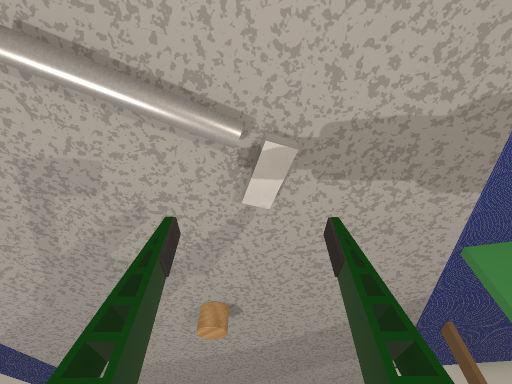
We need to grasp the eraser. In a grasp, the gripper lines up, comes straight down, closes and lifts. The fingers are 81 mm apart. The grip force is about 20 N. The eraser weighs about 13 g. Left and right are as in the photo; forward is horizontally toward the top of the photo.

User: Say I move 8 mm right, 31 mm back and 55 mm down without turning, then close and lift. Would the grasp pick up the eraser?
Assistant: Yes
